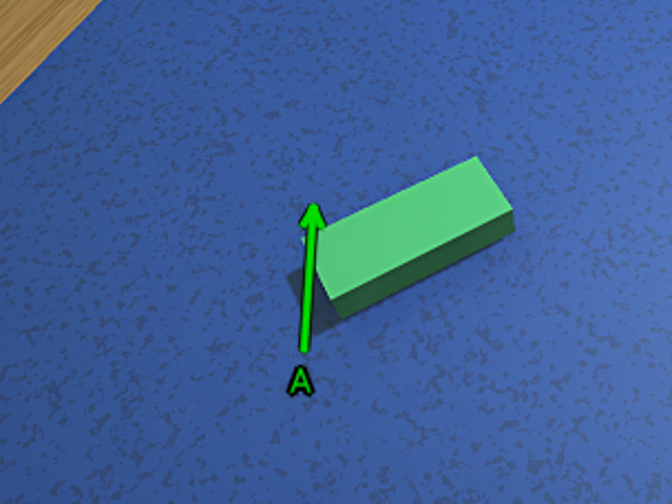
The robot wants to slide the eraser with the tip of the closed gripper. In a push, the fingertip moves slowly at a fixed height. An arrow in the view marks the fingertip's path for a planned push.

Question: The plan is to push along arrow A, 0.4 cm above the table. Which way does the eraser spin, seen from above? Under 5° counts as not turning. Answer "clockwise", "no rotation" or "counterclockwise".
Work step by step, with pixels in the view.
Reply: The push goes from [304, 349] to [313, 207].
In the view, it goes mostly up.
The center of mass is at [411, 234]. Projected to the push's height, it's at [412, 238].
The push's line passes left of the center of mass.
Pushing up, left of the center of mass, turns it clockwise.
Answer: clockwise
